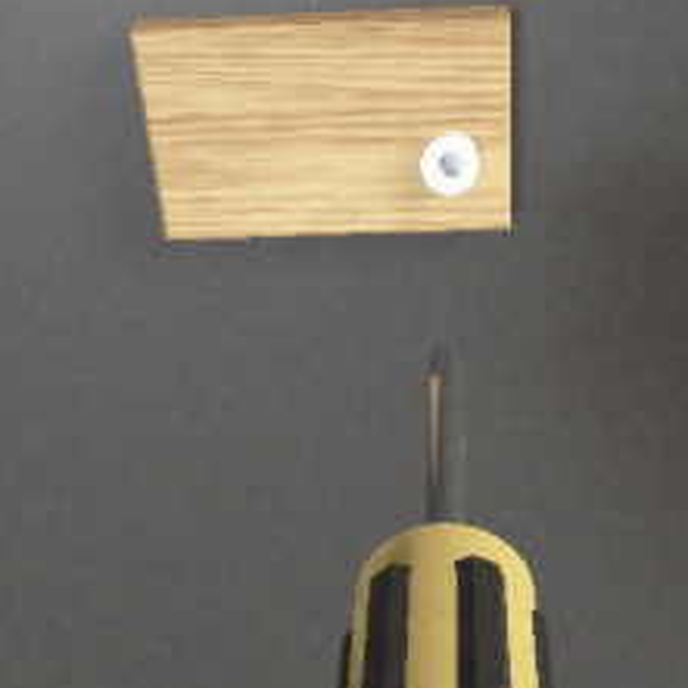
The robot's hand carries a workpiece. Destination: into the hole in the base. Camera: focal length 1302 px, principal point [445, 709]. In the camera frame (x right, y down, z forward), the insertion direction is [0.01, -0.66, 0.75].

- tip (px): [445, 357]
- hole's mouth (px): [449, 166]
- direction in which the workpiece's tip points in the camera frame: [0.00, -0.64, 0.77]
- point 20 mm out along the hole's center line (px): [448, 205]
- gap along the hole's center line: 7.29 cm
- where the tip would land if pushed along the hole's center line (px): [450, 180]
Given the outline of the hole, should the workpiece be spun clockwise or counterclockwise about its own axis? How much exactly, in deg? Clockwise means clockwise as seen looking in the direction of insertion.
Can't tell exactly from this view: probably between 15° clockwise and 15° counterclockwise. A closer look or another angle would help.
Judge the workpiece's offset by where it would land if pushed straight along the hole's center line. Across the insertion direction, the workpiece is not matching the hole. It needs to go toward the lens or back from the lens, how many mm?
Toward the lens, 2.5 mm.
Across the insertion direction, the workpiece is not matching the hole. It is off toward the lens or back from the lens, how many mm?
Back from the lens, 2.5 mm.
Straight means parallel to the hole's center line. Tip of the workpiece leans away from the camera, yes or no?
Yes
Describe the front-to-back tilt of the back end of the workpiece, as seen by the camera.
Leaning toward the camera
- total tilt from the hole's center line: 2°
